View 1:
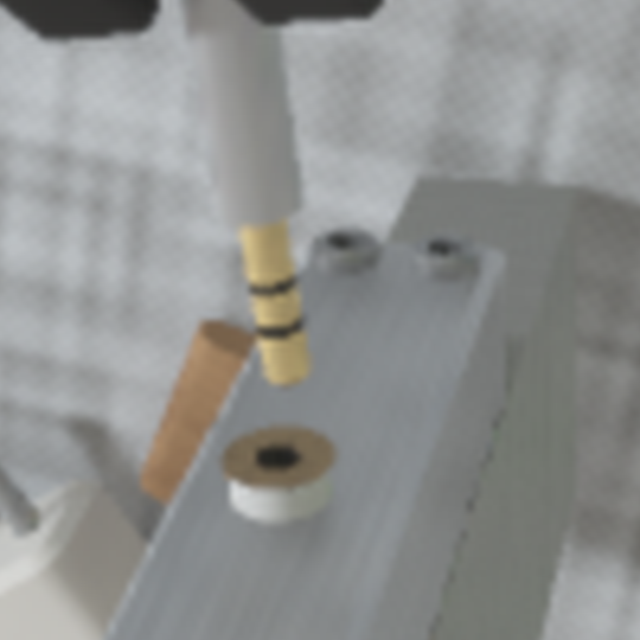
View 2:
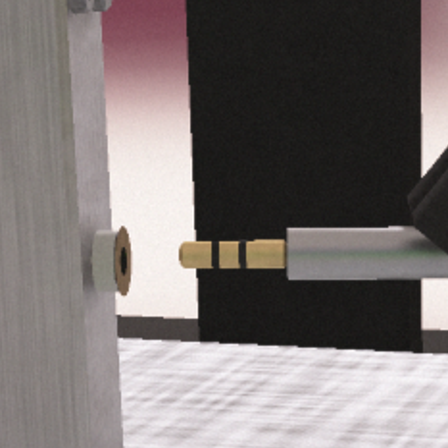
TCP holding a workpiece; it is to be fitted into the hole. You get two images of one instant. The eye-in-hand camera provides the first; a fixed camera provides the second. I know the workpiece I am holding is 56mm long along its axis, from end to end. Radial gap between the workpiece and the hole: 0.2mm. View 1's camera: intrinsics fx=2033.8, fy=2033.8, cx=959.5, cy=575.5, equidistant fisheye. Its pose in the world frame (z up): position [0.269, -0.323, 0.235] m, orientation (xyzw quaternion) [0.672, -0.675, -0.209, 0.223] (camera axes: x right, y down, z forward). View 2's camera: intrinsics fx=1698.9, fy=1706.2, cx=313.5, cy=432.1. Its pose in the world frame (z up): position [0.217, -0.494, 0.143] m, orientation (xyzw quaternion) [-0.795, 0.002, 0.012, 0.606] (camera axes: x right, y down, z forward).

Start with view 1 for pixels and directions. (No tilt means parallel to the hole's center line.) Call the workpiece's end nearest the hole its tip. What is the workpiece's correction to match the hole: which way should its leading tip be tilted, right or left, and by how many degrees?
Left, 5 degrees
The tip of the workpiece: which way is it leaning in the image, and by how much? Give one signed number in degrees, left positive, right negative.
-5°
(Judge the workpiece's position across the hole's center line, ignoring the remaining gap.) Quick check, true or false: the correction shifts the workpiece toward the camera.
False
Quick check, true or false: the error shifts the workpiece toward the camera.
True
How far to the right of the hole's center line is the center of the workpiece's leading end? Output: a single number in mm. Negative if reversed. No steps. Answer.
+1.4
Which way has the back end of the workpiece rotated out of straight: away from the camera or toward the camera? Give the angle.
Away from the camera, 2°
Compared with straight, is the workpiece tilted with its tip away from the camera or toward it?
It's tilted with its tip toward the camera.
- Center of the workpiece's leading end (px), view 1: (289, 377)
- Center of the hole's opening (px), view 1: (278, 457)
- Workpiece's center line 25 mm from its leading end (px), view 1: (237, 65)
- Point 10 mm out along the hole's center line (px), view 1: (269, 345)
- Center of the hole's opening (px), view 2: (123, 261)
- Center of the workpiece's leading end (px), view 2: (179, 255)
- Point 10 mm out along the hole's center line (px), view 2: (198, 261)
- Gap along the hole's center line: 7.9 mm
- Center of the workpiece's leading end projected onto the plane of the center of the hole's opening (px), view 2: (119, 255)
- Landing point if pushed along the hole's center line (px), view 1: (296, 467)
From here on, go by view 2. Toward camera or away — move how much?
2.0 mm away from the camera.
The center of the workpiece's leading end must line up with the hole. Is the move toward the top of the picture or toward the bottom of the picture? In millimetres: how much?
Down, 0.8 mm
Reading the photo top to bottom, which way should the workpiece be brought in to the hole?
Toward the bottom
